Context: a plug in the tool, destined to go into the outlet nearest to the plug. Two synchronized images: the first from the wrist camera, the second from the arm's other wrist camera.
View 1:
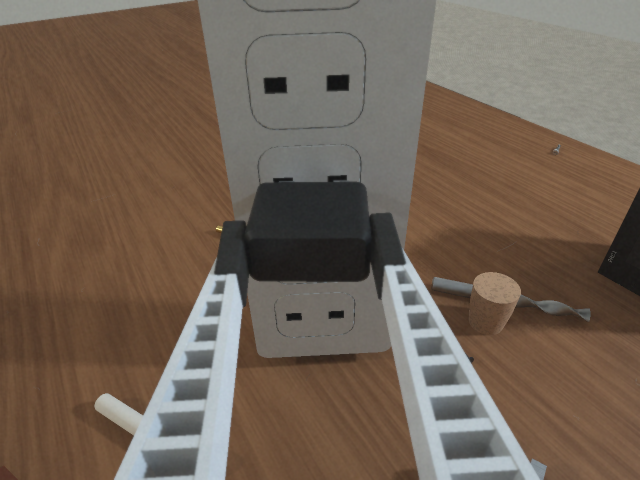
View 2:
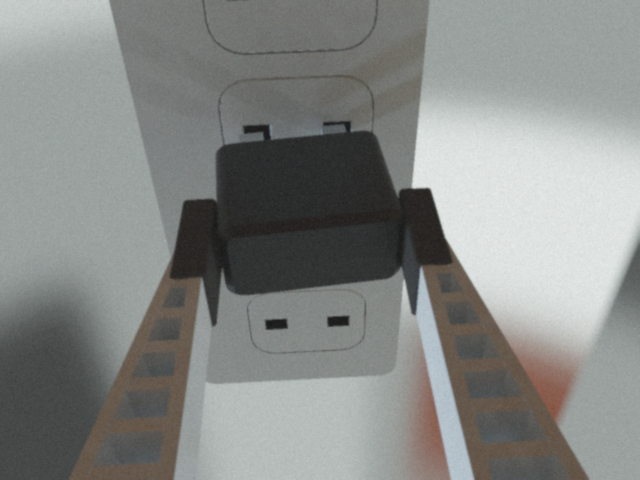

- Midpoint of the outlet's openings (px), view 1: (310, 182)
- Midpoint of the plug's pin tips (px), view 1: (314, 184)
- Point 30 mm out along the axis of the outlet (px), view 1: (313, 225)
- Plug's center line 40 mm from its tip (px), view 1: (309, 244)
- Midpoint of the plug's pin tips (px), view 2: (292, 134)
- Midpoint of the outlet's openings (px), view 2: (297, 132)
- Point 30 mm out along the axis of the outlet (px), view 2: (300, 200)
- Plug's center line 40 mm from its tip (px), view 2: (309, 233)
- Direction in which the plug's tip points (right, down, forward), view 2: [-0.13, -0.68, 0.72]
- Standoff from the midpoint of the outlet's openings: 1.3 mm
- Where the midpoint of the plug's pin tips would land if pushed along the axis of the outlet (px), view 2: (292, 131)
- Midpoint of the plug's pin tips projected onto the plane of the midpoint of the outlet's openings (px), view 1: (314, 182)
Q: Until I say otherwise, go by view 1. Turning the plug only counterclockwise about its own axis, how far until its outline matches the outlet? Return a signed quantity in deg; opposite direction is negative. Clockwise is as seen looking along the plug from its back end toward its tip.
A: 0
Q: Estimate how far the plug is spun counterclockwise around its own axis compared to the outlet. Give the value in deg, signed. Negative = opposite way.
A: 0
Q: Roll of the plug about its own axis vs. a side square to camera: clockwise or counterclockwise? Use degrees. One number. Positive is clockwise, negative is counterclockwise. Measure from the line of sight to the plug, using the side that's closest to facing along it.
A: -6
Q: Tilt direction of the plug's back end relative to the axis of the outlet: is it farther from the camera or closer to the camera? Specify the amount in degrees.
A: Closer, 1°
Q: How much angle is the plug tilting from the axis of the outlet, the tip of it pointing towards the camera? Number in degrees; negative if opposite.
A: -1
